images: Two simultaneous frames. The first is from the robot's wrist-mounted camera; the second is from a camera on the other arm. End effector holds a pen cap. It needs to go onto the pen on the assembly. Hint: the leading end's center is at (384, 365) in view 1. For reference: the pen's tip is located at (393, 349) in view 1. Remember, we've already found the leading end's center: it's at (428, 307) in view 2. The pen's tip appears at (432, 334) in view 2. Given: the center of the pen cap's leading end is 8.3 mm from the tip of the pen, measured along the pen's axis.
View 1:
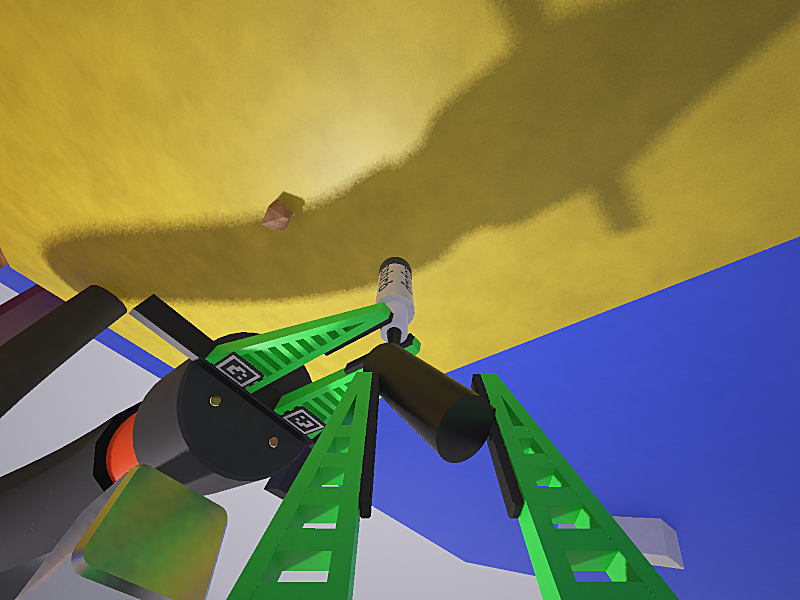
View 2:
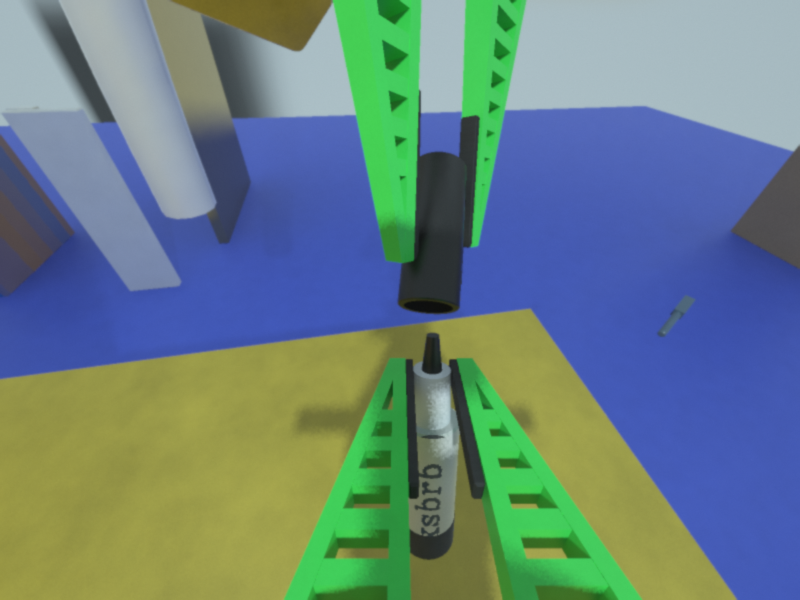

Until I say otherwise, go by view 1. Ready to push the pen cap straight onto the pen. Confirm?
No. Swing the pen cap's back end 28° left and 18° to the far side, pivoting on its leading end. Shift the pen cap 3 mm right. Then slide it straight on.
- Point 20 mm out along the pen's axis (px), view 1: (393, 392)
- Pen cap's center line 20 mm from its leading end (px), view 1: (418, 392)
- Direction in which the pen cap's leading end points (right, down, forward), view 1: [-0.48, -0.17, 0.86]
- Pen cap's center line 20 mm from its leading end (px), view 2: (433, 233)
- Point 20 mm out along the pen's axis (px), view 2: (435, 258)
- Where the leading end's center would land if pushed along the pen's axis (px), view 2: (427, 338)
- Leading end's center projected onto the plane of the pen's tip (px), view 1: (385, 349)

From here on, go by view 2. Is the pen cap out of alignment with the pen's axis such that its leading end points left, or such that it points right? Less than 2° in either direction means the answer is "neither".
Left
